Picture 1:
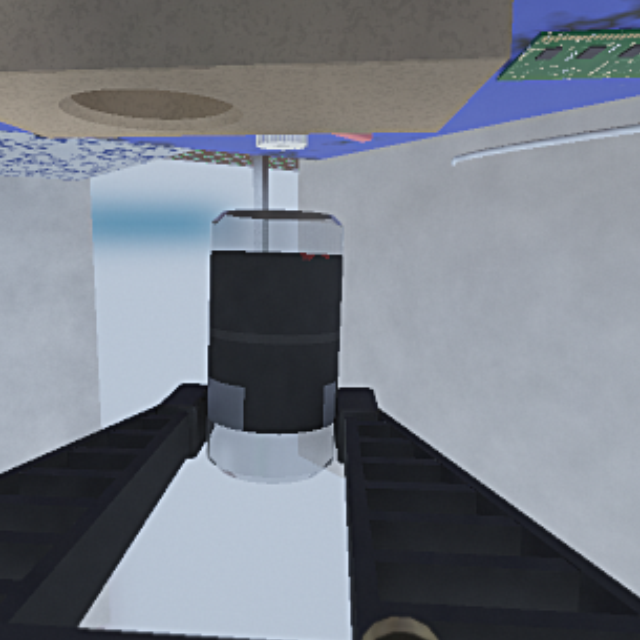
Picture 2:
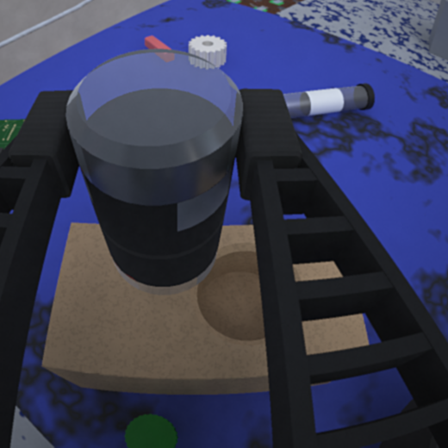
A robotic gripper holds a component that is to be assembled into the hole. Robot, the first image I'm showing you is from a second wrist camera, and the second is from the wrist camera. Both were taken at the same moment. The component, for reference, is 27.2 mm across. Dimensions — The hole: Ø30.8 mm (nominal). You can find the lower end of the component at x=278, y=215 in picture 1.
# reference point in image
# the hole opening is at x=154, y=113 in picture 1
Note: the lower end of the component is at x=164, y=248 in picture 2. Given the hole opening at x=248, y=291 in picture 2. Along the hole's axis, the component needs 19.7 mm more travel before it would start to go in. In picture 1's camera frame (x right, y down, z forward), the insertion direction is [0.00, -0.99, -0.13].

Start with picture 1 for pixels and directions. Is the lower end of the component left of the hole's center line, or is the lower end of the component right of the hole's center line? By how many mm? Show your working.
Leading end at x=278, y=215, hole at x=154, y=113
Gap along the axis ≈ 19.7 mm
Pushed straight in, it lands at x=278, y=115
Its miss has a component of 123.6 px right
Scale that way ≈ 5.08 px/mm
Offset = 123.6 / 5.08 = 24.3 mm
Answer: Right, 24.3 mm
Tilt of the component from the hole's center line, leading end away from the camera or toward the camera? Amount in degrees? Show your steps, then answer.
Leading end at x=278, y=215
50 mm back along its center line: x=270, y=454
If it were straight, that would be at x=278, y=449
The difference has a component of 4.4 px toward the camera
At about 1.91 px/mm, that's 4.4 / 1.91 = 2.3 mm
Its back end leans asin(2.3 / 50) = 3° that way, so its leading end points away from the camera
Answer: Away, 3 deg
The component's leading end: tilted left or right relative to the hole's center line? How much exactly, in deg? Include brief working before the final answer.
Leading end at x=278, y=215
50 mm back along its center line: x=270, y=454
If it were straight, that would be at x=278, y=449
The difference has a component of 9.4 px left
At about 4.64 px/mm, that's 9.4 / 4.64 = 2.0 mm
Its back end leans asin(2.0 / 50) = 2° that way, so its leading end points right
Answer: Right, 2 deg
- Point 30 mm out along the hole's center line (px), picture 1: x=159, y=266
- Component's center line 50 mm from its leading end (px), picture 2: x=153, y=97
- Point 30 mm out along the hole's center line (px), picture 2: x=264, y=241
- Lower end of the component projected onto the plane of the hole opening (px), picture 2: x=168, y=279
